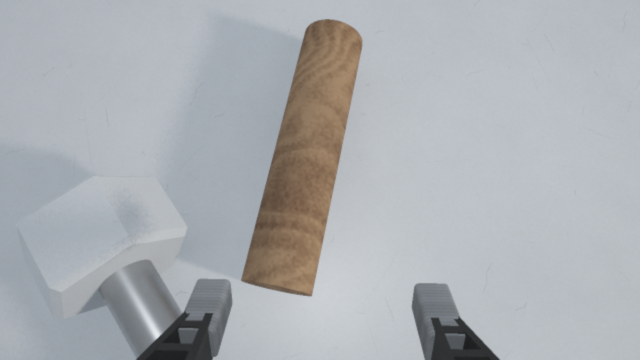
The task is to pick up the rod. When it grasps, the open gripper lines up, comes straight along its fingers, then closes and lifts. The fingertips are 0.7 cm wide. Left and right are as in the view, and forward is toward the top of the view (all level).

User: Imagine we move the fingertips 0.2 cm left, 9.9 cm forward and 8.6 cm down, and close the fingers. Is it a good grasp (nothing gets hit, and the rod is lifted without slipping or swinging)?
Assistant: Yes.
